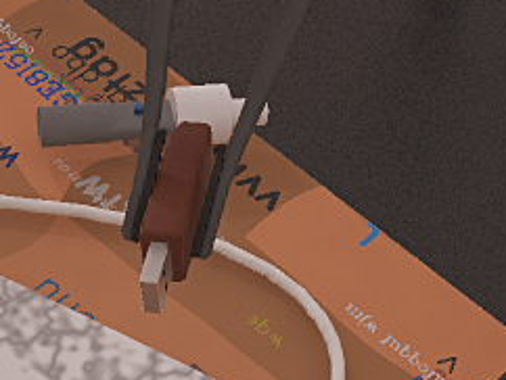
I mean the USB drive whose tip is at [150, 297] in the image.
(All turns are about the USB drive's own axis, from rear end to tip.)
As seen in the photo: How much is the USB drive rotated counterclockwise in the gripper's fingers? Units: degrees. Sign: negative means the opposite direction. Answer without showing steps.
+13

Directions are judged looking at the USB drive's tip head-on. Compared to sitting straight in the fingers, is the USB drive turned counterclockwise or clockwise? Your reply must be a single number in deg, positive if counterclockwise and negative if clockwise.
+13
